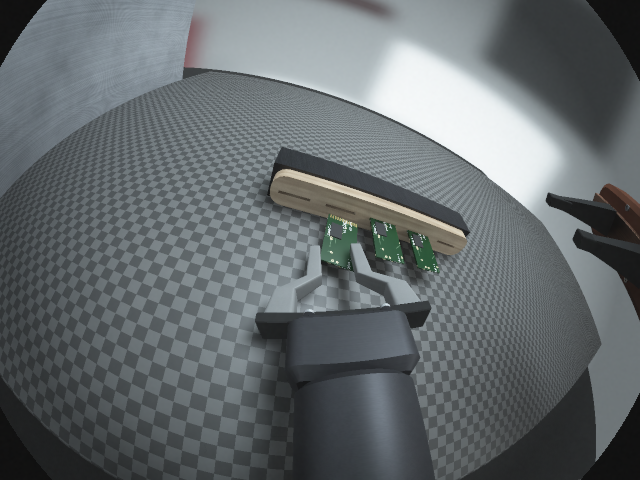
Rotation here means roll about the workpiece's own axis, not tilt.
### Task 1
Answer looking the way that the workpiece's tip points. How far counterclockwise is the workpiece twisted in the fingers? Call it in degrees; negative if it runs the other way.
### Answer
-21

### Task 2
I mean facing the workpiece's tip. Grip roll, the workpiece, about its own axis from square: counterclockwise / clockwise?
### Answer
Counterclockwise
